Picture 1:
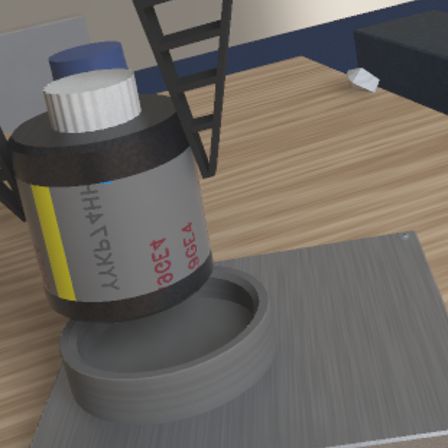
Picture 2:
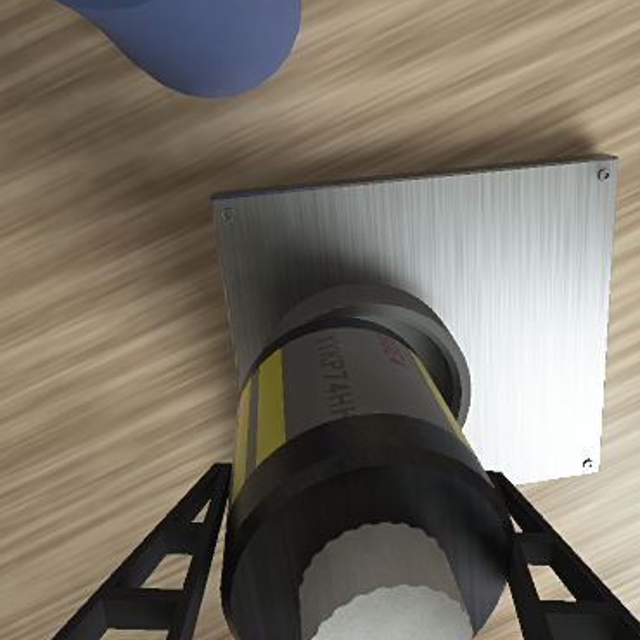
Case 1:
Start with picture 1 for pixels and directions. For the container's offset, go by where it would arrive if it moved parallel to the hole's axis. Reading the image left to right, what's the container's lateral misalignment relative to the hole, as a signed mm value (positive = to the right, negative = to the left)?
-7.6 mm
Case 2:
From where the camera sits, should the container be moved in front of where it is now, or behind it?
in front
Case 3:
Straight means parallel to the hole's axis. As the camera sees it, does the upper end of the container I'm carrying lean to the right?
Yes
